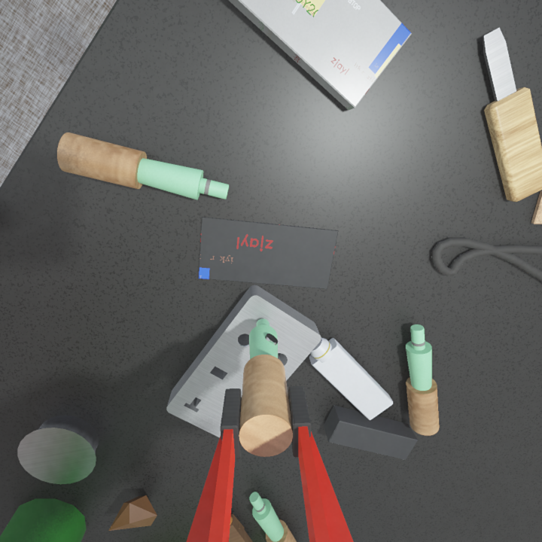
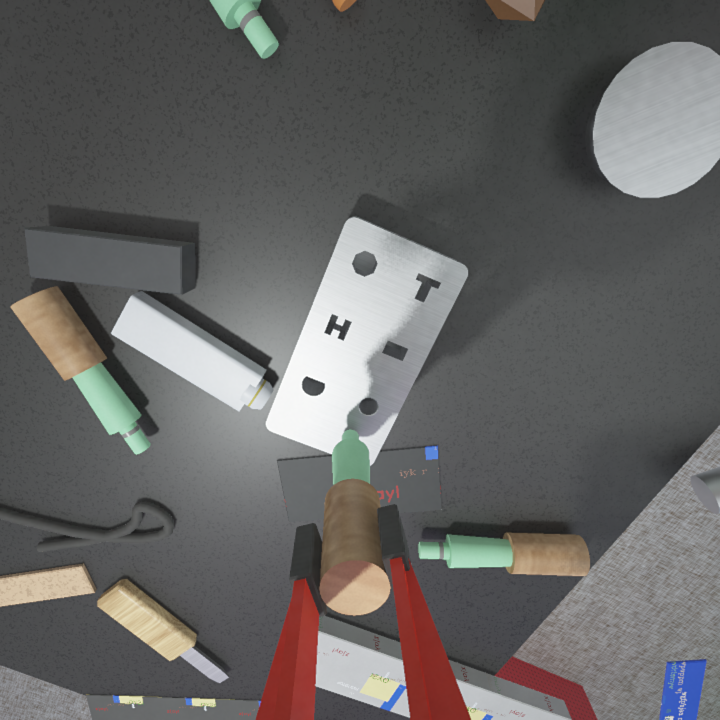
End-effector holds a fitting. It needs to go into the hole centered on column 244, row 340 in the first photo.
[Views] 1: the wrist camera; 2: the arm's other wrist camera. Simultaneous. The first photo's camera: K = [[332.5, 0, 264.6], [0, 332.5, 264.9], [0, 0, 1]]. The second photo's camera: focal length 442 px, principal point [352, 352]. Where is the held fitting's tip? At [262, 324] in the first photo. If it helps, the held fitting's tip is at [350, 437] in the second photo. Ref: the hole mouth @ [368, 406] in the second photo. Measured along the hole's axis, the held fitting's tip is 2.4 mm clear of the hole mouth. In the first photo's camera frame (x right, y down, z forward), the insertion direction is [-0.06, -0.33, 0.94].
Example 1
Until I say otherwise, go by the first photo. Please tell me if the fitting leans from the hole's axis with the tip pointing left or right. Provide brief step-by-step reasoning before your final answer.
Tip at [262, 324]
50 mm back along its center line: [264, 373]
If it were straight, that would be at [268, 374]
The difference has a component of 4.3 px left
At about 2.02 px/mm, that's 4.3 / 2.02 = 2.1 mm
Its rear end leans asin(2.1 / 50) = 2° that way, so its tip points right
=> Right
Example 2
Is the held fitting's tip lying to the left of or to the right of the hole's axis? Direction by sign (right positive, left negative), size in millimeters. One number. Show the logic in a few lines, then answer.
Tip at [262, 324], hole at [244, 340]
Gap along the axis ≈ 2.4 mm
Pushed straight in, it lands at [262, 322]
Its miss has a component of 19.0 px right
Scale that way ≈ 1.54 px/mm
Offset = 19.0 / 1.54 = 12.3 mm
=> 12.3
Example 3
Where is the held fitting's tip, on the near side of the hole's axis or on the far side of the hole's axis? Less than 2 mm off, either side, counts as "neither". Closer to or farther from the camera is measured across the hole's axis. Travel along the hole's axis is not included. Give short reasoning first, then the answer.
The first photo: tip at [262, 324], hole at [244, 340]
The second photo: tip at [350, 437], hole at [368, 406]
Let g be the gap along the axis, d the offset away from the first photo's camera, and s the offset to the right in the first photo
s ≈ 12.3 mm
In the first photo it looks -9.6 mm out along the axis: 0.53 g + 0.85 d - 0.04 s = -9.6
In the second photo it looks 14.3 mm out along the axis: 0.43 g - 0.88 d + 0.21 s = 14.3
Solving: g = 2.3 mm, d = -12.2 mm
=> Near side
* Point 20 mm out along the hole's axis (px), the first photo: [244, 358]
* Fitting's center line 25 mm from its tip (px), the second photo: [351, 466]
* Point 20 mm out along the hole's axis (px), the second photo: [369, 427]
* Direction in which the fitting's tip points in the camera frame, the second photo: [-0.02, -0.32, 0.95]
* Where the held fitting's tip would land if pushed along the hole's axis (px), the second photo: [350, 434]
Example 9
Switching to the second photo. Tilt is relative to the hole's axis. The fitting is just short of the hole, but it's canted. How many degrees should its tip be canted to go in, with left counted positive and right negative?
-2°
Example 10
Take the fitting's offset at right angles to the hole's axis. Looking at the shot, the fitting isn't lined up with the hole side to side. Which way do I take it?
Right
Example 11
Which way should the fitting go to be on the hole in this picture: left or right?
right
